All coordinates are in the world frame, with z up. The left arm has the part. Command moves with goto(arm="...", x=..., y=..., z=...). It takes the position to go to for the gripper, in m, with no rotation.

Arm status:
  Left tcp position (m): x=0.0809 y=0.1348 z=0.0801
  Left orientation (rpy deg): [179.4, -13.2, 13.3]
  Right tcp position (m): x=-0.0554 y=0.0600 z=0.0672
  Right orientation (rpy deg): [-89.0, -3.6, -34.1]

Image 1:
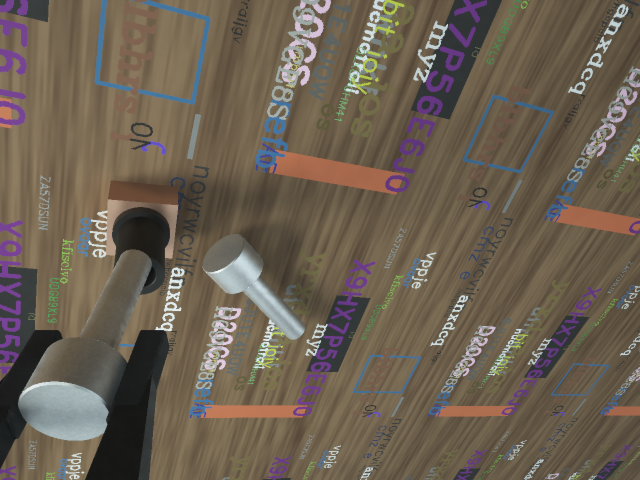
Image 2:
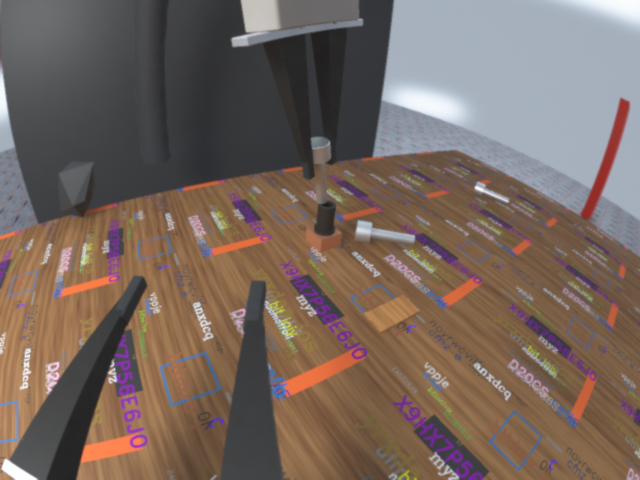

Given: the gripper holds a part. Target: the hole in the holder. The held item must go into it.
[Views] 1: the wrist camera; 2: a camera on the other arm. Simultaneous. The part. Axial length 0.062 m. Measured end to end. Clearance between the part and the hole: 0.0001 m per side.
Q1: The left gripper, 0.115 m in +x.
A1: goto(arm="left", x=0.1959, y=0.1348, z=0.0801)
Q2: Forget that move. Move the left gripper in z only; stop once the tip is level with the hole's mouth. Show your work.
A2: Now at x=0.0809 y=0.1348 z=0.0801
Move by x=0.0000 y=0.0000 z=-0.0014
x: 0.0809 + 0.0000 = 0.0809
y: 0.1348 + 0.0000 = 0.1348
z: 0.0801 - 0.0014 = 0.0787
Answer: goto(arm="left", x=0.0809, y=0.1348, z=0.0787)
